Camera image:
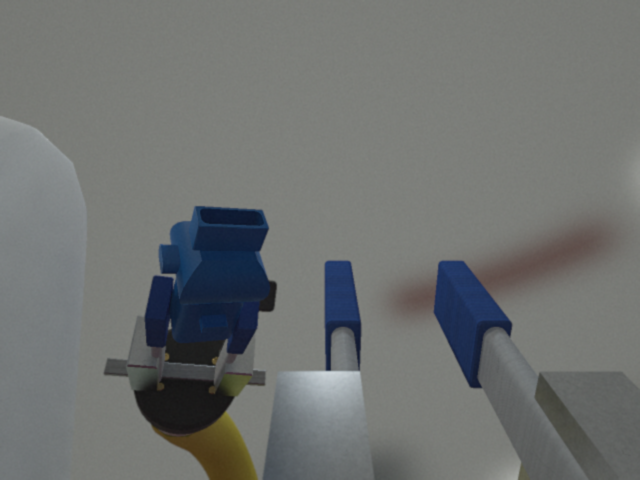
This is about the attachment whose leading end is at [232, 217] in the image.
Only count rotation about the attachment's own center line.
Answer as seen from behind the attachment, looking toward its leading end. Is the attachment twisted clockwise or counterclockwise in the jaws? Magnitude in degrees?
clockwise, 14.6°
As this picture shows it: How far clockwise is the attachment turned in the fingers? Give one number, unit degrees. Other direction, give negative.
-14.6
